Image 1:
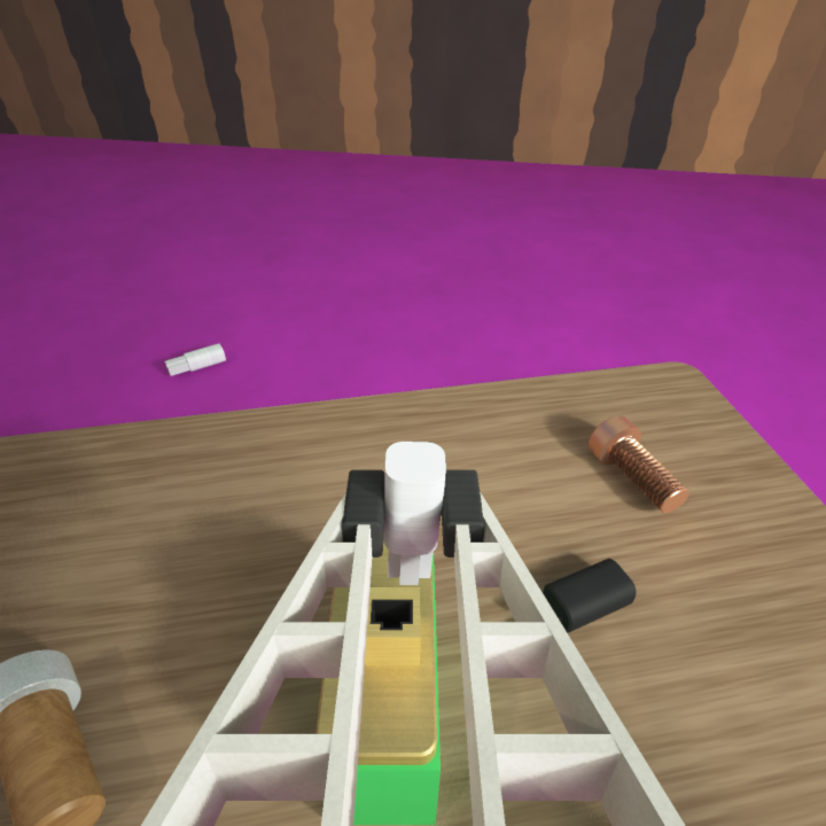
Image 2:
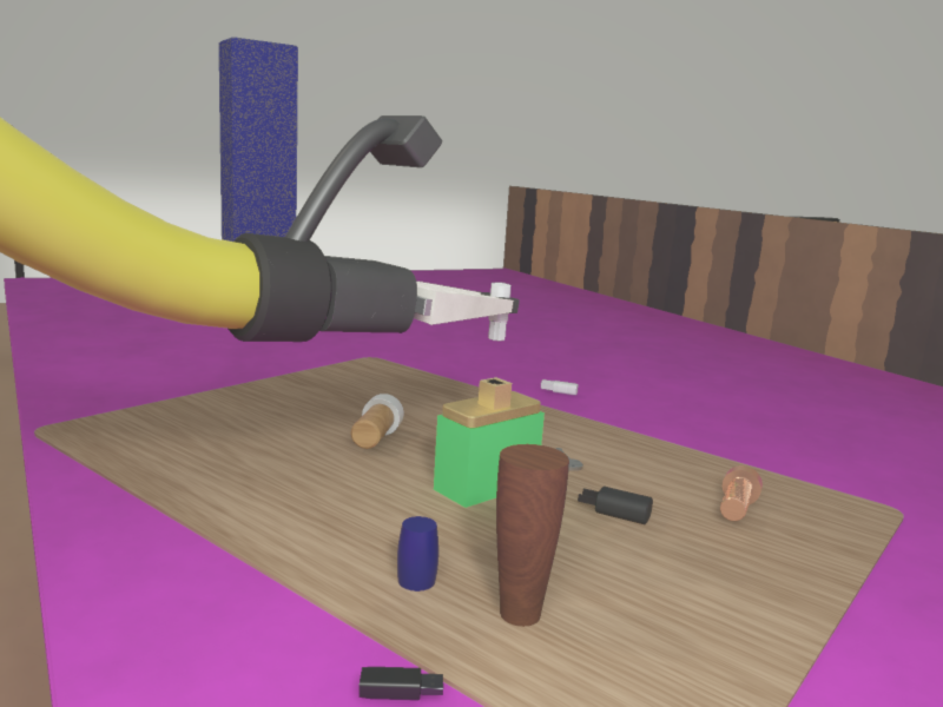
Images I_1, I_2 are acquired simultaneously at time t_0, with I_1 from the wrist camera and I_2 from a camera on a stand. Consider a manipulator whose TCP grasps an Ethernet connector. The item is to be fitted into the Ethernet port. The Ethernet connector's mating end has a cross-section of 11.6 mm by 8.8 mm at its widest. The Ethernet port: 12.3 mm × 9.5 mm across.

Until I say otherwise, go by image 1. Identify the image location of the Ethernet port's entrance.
[391, 611]
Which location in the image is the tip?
[409, 567]
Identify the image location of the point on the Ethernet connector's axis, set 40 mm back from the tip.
[415, 470]
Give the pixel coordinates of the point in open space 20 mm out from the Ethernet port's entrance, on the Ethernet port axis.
[390, 577]
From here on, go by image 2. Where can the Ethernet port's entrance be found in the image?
[495, 381]
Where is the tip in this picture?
[496, 338]
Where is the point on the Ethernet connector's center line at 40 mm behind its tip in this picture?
[500, 288]
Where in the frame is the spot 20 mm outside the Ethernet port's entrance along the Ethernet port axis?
[497, 358]
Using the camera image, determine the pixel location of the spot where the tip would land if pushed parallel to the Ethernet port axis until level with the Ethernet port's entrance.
[493, 385]
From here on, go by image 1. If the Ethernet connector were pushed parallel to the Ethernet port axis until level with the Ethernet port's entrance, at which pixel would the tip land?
[409, 635]
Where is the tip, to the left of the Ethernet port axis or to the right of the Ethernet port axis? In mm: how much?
Right, 5.6 mm
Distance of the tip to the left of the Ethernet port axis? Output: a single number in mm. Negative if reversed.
-5.6
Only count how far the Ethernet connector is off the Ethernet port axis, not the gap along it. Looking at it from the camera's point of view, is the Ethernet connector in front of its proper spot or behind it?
front
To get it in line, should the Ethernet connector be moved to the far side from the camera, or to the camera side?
To the far side from the camera, 8.8 mm.
